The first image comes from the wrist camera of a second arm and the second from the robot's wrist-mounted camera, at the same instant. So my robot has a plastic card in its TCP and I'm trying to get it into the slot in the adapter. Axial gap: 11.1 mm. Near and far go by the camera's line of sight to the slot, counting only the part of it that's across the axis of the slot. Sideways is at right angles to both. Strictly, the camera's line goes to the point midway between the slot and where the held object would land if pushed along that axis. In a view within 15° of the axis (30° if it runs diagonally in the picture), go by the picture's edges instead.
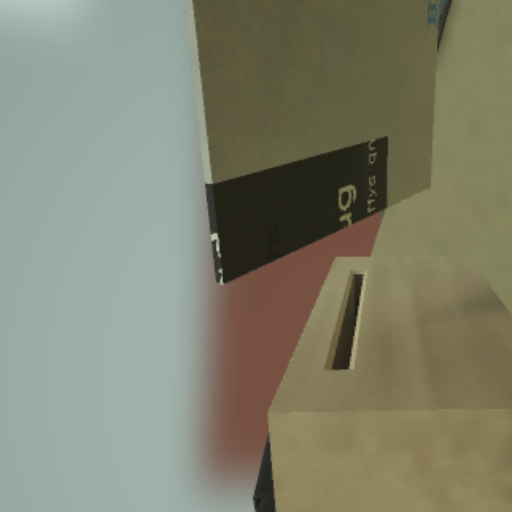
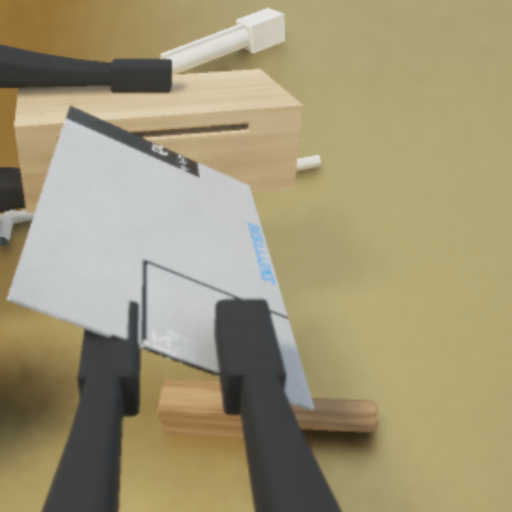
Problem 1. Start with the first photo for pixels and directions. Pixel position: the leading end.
(348, 225)
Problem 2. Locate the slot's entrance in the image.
(351, 305)
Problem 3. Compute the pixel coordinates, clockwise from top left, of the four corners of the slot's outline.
(353, 271), (363, 271), (348, 366), (330, 366)
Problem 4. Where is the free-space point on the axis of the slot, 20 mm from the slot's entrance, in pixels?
(346, 156)
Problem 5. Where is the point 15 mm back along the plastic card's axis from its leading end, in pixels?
(347, 106)
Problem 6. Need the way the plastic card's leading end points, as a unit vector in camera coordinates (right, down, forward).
[-0.01, 0.88, 0.47]
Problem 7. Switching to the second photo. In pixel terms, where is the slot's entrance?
(155, 134)
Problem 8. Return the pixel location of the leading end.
(162, 147)
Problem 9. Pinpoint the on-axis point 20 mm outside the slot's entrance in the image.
(166, 160)
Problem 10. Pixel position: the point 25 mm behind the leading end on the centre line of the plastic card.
(163, 188)
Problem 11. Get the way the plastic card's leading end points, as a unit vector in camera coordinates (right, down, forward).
[0.01, -0.56, 0.83]
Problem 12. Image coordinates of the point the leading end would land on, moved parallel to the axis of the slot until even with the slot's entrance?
(156, 134)
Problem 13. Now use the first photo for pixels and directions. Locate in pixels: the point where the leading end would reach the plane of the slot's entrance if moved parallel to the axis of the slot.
(351, 305)
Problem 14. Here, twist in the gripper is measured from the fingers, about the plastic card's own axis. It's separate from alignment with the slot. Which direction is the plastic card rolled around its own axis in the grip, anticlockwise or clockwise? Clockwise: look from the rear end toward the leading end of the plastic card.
clockwise
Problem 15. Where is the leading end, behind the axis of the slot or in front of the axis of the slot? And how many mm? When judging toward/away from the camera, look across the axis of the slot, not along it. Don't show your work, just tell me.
0.2 mm behind
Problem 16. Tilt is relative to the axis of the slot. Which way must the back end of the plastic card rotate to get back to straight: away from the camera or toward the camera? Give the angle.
Away from the camera, 8.5°
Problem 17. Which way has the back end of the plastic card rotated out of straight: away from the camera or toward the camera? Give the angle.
Toward the camera, 8.5°
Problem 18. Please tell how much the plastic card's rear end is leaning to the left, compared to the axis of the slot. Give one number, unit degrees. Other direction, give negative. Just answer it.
-1.3
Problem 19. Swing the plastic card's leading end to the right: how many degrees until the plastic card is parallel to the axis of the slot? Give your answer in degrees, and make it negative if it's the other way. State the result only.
1.3
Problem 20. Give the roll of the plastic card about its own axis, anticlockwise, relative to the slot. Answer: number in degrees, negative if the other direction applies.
-26.8
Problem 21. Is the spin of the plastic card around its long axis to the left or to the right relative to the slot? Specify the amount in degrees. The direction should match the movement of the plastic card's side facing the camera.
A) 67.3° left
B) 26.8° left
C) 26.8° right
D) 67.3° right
B
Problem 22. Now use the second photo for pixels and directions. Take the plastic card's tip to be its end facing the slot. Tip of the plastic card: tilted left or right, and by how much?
Right by 8.5°
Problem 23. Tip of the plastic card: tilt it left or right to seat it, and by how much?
Left by 8.5°
